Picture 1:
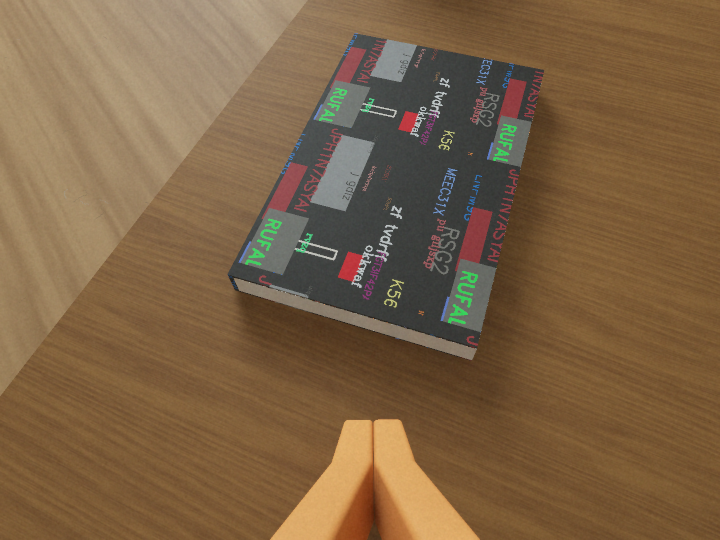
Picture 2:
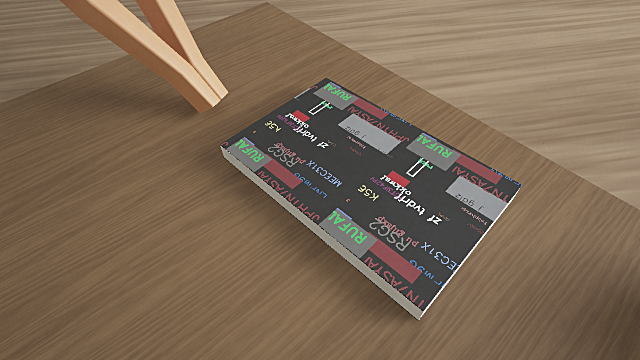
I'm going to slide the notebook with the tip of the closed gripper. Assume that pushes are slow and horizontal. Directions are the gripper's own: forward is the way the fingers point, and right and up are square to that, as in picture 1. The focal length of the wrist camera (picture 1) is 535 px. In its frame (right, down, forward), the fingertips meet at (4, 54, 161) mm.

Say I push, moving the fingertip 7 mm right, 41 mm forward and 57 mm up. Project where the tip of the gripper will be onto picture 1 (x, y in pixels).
(390, 251)

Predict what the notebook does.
It slides along with almost no turn.

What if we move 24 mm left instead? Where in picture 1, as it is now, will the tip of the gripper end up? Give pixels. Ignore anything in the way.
(292, 448)
